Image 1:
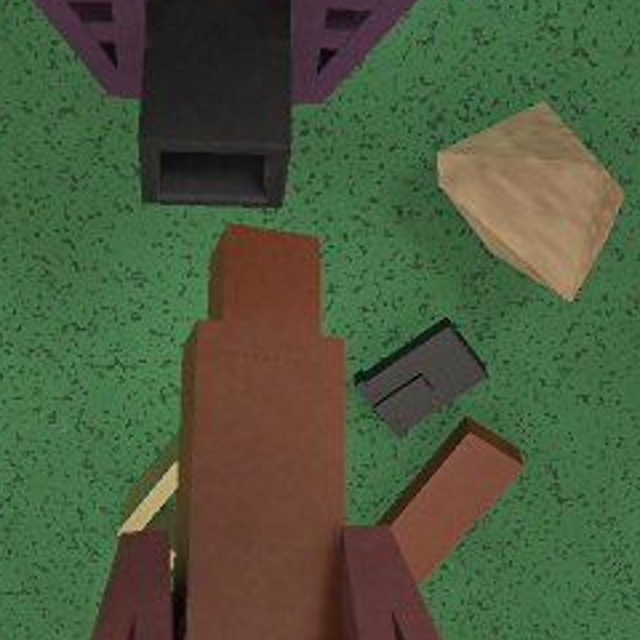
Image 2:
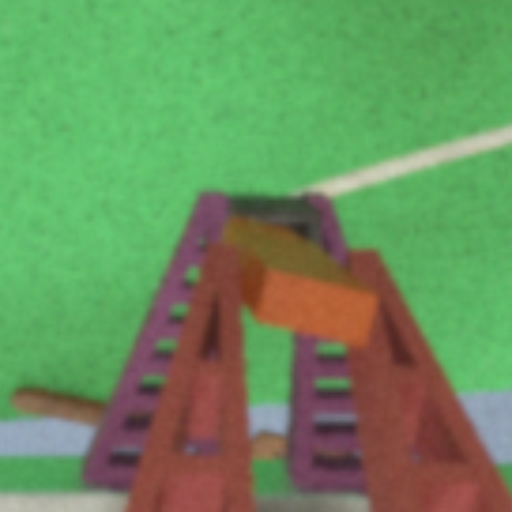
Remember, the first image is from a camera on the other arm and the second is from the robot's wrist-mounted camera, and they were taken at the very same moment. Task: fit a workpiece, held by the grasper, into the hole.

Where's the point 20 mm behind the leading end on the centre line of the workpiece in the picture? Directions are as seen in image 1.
[260, 443]
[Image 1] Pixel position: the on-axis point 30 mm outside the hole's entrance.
[203, 474]
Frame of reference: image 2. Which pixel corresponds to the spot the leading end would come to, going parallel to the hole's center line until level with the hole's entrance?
[248, 235]
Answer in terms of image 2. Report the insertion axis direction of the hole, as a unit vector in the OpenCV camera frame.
[-0.04, -0.16, 0.99]
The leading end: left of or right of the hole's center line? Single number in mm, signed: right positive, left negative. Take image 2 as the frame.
-5.0
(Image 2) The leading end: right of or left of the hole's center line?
Left
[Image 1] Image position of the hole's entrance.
[213, 177]
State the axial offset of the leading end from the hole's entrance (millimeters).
6.4
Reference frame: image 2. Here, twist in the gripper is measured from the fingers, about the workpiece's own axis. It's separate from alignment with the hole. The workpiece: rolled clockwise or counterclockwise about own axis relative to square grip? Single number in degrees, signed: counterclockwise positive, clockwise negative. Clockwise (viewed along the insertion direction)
-12
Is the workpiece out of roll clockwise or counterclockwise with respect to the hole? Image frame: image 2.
Clockwise
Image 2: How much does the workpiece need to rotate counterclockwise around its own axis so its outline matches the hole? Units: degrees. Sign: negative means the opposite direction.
+12
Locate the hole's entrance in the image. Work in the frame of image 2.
[278, 245]
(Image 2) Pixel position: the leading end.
[254, 241]
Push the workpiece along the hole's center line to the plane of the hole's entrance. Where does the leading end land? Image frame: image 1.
[264, 187]
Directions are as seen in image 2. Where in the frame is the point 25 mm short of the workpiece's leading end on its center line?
[279, 268]
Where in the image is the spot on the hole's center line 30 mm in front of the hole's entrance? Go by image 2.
[312, 278]
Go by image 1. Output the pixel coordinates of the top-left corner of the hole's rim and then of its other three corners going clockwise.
[158, 153], [269, 157], [265, 200], [160, 197]
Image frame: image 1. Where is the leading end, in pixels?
[264, 245]
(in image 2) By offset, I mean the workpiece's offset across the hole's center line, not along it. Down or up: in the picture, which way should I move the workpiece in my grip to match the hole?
down
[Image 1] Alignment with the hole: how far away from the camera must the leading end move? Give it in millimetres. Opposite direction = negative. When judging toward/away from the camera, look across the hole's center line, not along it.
-1.7
